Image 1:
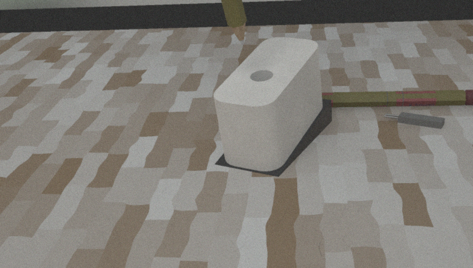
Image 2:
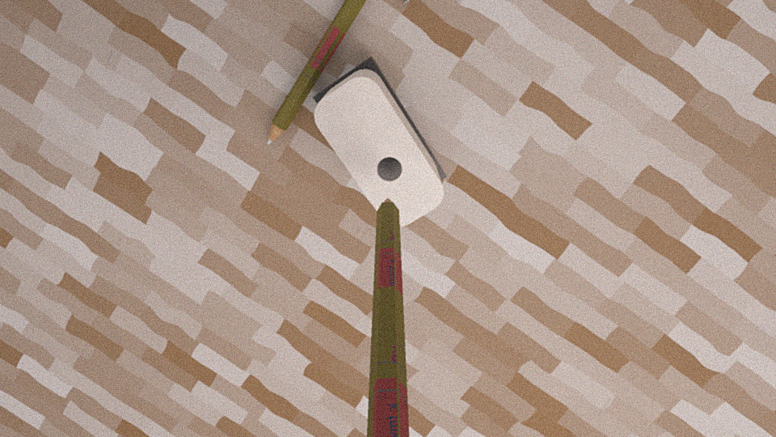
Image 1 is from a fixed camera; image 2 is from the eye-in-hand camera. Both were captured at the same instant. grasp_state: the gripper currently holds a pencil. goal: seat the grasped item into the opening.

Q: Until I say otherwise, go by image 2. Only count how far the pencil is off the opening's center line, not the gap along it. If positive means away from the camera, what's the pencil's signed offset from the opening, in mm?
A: +7 mm
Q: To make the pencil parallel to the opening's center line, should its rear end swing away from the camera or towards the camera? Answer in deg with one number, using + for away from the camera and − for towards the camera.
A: -6.1
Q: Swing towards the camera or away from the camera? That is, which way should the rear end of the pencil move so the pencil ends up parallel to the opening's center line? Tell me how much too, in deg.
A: Towards, 6.1 deg
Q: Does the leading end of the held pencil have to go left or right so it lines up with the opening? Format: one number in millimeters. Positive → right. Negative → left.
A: 1
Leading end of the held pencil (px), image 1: (242, 44)
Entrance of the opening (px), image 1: (261, 75)
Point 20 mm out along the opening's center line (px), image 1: (256, 34)
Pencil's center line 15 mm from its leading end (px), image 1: (234, 13)
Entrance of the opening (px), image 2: (389, 169)
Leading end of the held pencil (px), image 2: (388, 198)
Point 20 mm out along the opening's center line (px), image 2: (389, 183)
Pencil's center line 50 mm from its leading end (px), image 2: (388, 270)
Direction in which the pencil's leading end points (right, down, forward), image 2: [0.00, -0.46, 0.89]
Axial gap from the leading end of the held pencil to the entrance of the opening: 18 mm
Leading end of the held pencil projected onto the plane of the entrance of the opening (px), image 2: (388, 185)
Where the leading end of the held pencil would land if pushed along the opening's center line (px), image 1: (248, 80)
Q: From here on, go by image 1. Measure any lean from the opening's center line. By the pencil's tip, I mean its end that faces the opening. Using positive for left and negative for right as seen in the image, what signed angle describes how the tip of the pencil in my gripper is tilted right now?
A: -5.3°
